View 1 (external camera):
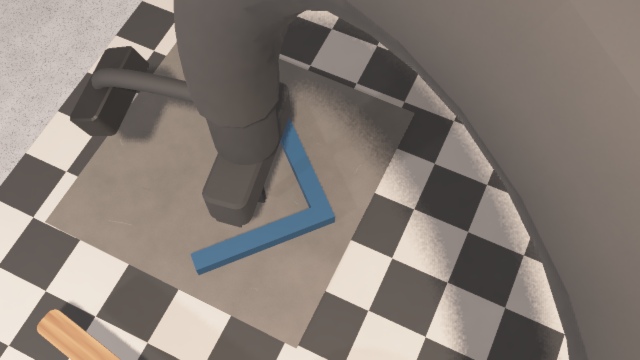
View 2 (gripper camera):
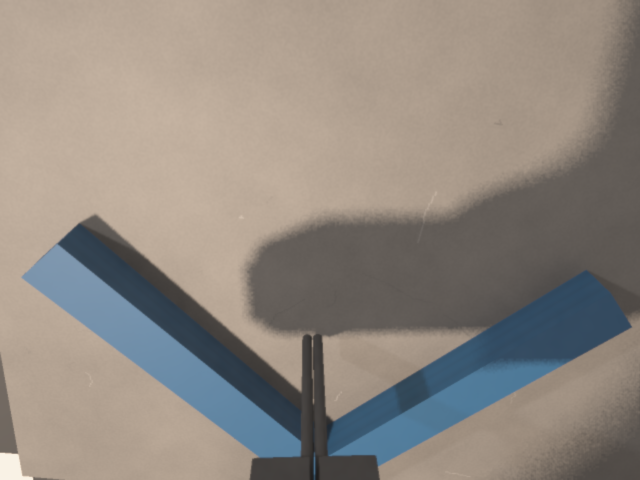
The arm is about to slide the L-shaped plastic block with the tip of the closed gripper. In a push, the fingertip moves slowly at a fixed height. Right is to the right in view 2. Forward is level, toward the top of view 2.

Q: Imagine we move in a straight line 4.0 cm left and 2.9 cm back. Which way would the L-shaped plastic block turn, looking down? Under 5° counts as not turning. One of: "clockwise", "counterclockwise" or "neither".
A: counterclockwise

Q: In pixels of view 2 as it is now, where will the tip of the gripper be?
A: (199, 411)

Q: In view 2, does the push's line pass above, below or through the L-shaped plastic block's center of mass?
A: Above it

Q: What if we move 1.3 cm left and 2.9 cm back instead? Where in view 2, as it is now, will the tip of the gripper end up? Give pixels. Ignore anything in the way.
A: (277, 410)
